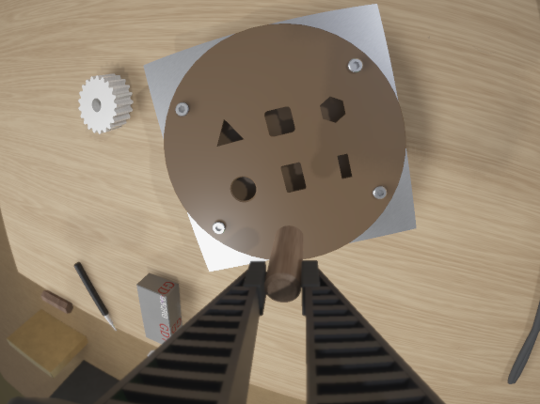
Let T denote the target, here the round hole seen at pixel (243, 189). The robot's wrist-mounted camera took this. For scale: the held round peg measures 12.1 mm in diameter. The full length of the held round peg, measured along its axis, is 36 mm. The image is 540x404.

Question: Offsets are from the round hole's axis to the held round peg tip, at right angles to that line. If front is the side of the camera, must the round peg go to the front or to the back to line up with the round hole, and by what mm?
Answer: To the front, 1.8 mm.
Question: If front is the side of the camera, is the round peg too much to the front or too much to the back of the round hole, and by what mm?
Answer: Too much to the back, 1.8 mm.
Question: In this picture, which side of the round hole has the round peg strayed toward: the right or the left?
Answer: It has strayed toward the right.
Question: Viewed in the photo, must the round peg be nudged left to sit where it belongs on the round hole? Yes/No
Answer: Yes
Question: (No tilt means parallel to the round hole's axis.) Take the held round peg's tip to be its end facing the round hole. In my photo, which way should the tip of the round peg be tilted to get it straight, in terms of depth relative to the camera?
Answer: Away from the camera
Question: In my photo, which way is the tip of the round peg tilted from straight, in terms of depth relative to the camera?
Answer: Toward the camera
